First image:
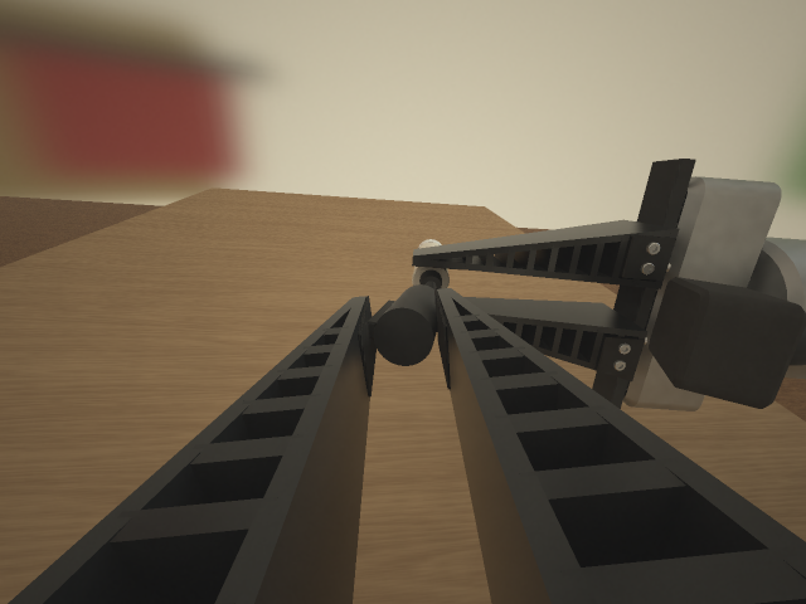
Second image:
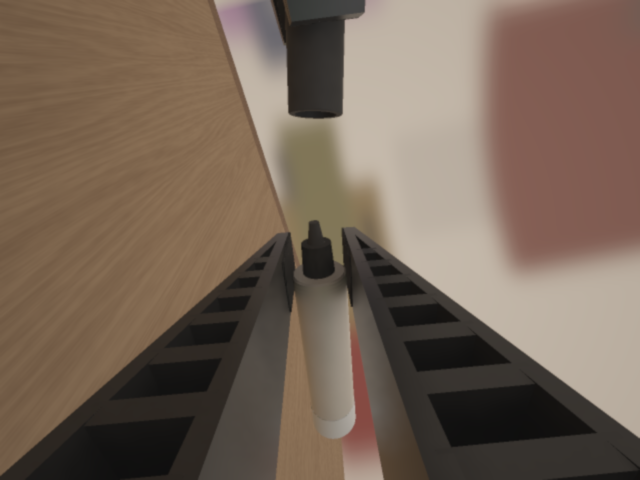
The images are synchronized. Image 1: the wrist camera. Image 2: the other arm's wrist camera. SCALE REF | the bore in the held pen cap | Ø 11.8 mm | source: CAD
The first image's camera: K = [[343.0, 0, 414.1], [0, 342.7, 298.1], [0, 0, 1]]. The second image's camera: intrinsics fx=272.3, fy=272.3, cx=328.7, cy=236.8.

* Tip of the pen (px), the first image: [430, 291]
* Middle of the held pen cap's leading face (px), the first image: [421, 306]
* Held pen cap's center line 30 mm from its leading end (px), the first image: [405, 333]
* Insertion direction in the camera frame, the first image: [0.04, -0.31, 0.95]
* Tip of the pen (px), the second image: [313, 221]
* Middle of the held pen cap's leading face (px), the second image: [315, 114]
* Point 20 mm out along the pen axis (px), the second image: [306, 153]
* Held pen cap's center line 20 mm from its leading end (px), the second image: [315, 30]
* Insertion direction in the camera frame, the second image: [0.08, 0.92, 0.38]
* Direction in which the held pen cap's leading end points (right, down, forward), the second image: [-0.01, 0.96, 0.27]
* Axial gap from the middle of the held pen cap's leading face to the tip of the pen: 29.9 mm
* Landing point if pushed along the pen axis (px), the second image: [324, 217]
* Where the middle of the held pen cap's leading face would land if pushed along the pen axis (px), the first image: [422, 282]
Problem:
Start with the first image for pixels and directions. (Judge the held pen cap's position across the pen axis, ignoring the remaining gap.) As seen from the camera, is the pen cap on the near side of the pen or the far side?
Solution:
near
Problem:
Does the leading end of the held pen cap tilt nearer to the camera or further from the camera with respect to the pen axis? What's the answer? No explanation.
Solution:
Further
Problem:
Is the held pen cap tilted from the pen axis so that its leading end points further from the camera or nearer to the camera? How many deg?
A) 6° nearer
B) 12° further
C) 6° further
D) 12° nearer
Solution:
C
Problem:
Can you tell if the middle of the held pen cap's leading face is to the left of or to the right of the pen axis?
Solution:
Left
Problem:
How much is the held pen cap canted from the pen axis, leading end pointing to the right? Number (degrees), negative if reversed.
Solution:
+6
